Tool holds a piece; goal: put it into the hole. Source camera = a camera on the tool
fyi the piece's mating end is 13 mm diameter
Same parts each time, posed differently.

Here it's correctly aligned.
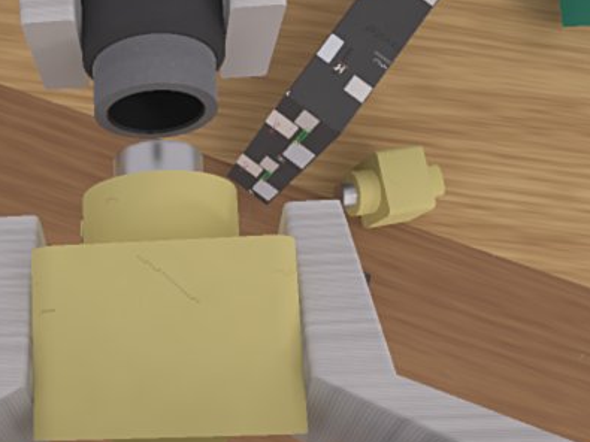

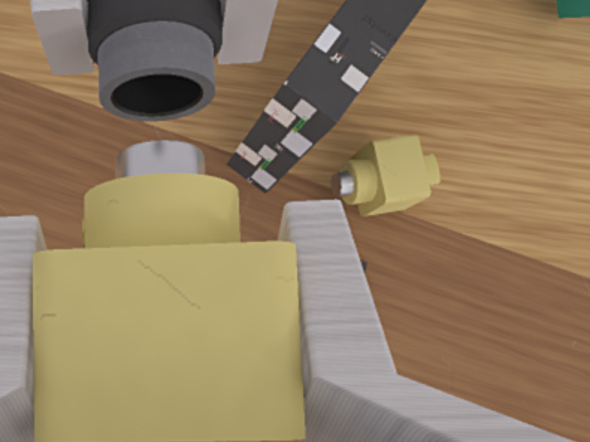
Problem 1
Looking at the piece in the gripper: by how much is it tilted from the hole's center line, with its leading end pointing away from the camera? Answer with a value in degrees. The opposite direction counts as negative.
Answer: -1
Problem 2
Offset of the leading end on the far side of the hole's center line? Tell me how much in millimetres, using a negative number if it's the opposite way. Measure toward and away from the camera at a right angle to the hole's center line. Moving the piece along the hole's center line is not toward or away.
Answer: -6.4
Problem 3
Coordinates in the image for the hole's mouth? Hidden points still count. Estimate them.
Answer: [156, 96]
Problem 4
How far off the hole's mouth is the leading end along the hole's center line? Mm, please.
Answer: 12.2 mm

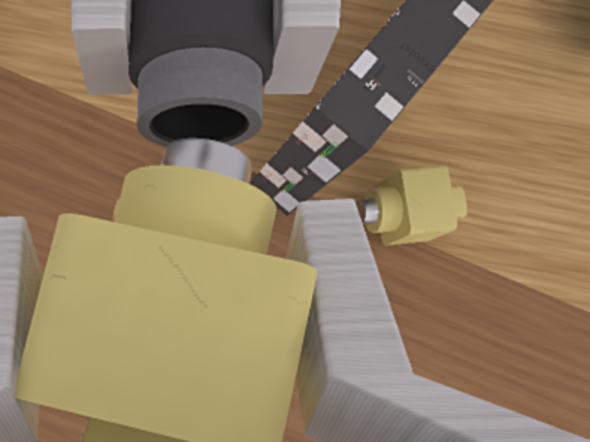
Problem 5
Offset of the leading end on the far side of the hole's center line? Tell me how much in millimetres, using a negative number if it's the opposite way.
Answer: -0.4
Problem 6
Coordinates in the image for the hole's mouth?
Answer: [198, 126]
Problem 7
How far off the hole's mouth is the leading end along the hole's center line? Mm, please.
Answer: 5.0 mm
